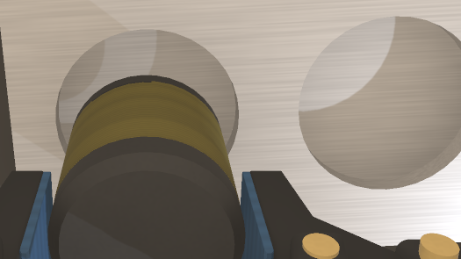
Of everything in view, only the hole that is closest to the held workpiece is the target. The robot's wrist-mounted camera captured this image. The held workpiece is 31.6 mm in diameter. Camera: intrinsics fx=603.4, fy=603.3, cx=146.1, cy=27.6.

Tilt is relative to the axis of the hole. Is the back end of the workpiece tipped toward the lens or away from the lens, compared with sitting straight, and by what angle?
Away from the lens, 4°
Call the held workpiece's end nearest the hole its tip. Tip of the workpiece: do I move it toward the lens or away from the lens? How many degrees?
Away from the lens, 4°
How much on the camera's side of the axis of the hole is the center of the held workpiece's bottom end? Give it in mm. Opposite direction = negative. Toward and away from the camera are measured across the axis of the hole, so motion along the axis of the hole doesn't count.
-4
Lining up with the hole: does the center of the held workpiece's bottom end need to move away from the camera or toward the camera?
Toward
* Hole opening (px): (147, 118)
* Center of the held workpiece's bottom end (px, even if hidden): (146, 140)
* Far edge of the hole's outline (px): (149, 201)
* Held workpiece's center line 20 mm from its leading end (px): (146, 194)
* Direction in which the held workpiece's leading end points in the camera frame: [0.00, -0.31, 0.95]
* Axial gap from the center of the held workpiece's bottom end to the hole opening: 3 mm
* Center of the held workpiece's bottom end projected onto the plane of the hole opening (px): (146, 134)
